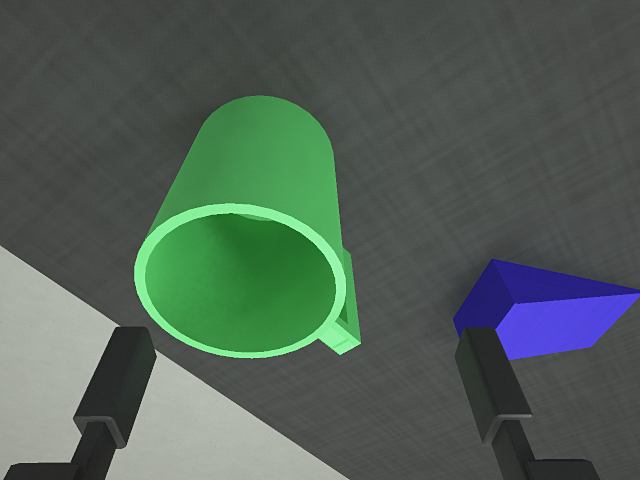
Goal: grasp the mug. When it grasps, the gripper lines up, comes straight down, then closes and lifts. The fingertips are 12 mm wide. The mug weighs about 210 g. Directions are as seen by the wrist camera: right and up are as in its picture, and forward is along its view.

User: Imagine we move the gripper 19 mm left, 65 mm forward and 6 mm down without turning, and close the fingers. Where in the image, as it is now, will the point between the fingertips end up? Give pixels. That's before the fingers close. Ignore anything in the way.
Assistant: (268, 322)

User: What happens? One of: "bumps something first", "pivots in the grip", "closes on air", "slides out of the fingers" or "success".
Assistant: success

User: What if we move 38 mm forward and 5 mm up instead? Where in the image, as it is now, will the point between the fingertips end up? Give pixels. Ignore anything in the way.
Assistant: (309, 307)

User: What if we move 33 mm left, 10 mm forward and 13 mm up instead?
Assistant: (203, 296)
